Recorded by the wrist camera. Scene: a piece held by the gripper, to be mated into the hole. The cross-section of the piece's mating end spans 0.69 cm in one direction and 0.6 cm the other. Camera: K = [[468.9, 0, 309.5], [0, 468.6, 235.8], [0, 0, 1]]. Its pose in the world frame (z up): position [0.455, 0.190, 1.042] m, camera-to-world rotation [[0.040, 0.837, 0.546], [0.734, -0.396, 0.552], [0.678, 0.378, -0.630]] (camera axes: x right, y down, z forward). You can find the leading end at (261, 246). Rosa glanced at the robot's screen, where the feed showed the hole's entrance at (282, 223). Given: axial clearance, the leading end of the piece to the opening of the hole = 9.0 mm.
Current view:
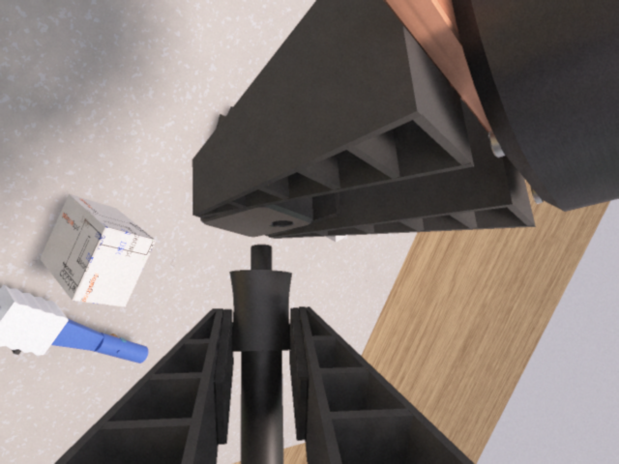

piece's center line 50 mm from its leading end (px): (262, 443)
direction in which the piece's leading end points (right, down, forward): [-0.03, -0.97, 0.26]
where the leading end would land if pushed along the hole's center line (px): (261, 215)
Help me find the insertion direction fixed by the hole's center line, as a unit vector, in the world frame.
[-0.67, 0.50, -0.55]
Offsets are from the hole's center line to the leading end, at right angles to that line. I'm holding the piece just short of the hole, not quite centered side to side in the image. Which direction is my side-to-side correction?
Rightward.
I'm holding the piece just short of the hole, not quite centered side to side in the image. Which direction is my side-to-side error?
Leftward.
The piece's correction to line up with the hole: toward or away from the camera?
Away
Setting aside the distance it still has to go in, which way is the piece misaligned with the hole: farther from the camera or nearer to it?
Nearer
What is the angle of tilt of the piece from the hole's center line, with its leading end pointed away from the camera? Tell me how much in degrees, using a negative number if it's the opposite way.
0
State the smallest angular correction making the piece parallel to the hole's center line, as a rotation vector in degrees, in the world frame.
[0, 0, 0]
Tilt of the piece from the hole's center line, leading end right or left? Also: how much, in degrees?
0°
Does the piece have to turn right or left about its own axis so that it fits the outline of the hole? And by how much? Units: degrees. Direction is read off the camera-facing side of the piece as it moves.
right, 34°
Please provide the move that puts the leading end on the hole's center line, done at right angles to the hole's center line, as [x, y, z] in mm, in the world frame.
[6.8, 8.0, -1.0]
